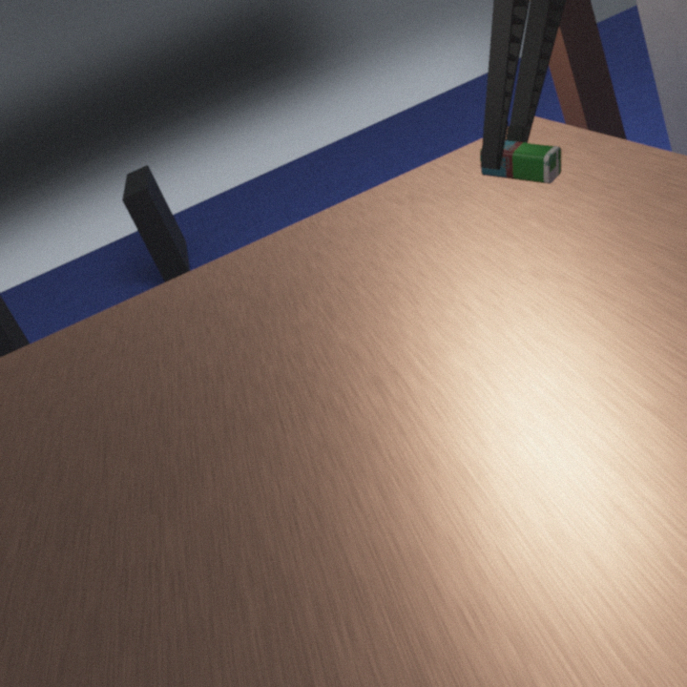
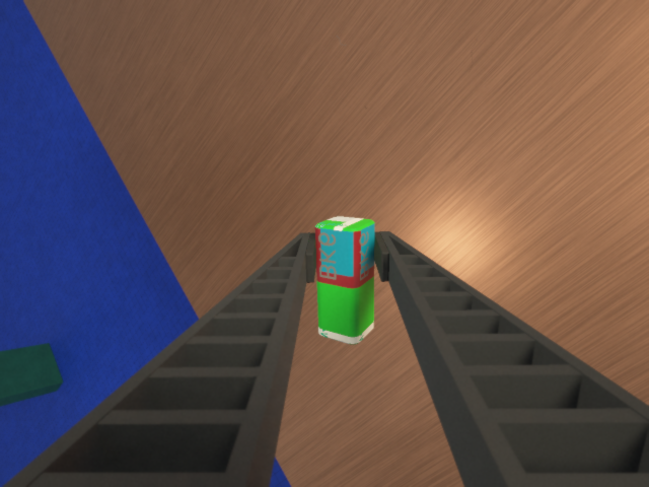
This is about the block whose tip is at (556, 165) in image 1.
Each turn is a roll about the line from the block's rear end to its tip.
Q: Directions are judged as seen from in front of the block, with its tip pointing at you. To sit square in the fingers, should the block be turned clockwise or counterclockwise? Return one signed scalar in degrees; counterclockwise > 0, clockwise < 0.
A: -30
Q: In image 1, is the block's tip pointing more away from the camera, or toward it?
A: toward
